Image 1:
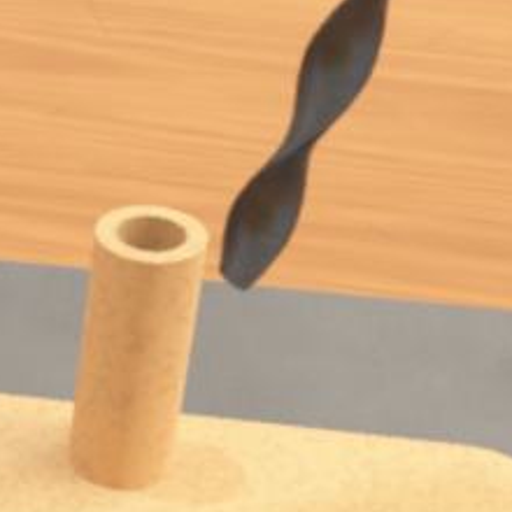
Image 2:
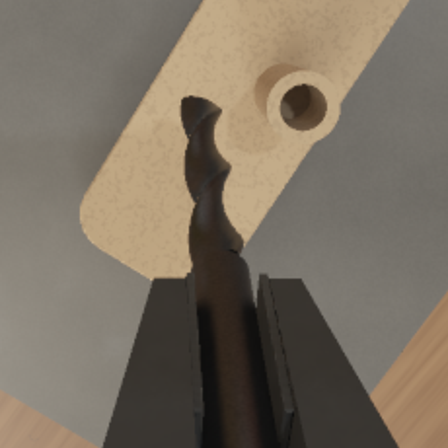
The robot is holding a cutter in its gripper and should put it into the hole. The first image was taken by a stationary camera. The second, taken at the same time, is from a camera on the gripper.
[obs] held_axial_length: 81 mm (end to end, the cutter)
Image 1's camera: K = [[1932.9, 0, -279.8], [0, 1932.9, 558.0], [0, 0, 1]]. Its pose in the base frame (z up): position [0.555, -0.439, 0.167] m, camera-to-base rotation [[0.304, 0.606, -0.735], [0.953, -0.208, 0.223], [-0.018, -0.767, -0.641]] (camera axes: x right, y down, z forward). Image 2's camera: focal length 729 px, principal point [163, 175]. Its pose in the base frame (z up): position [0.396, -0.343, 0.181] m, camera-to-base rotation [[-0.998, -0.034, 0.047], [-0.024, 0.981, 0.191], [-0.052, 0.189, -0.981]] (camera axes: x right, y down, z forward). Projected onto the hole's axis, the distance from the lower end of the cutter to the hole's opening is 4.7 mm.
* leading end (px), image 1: [233, 278]
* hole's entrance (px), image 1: [151, 233]
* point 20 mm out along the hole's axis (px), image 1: [173, 78]
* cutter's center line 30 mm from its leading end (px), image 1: [359, 18]
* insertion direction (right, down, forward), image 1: [0.02, 0.77, 0.64]
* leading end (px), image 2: [200, 105]
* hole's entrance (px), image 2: [303, 107]
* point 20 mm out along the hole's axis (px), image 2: [320, 120]
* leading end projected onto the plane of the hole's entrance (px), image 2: [200, 103]
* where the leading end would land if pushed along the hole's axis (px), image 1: [227, 313]
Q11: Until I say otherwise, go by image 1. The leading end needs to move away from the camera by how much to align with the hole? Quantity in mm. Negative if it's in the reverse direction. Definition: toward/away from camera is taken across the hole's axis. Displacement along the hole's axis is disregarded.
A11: 15.8
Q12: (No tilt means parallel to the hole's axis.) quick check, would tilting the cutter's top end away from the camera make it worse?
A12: yes
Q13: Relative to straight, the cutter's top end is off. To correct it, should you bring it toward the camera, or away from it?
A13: toward
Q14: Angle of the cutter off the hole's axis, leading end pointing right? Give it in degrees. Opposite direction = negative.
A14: -15.7
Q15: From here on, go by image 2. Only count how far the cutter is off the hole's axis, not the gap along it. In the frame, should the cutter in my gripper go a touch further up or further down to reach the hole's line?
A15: down
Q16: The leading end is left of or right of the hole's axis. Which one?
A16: left
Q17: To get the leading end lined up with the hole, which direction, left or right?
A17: right
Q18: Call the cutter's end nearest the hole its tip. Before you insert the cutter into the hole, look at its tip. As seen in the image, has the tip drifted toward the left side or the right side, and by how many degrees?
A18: The left side, 3.3 degrees
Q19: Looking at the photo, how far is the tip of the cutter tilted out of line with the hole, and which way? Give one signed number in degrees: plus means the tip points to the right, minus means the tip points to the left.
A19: -3.3°
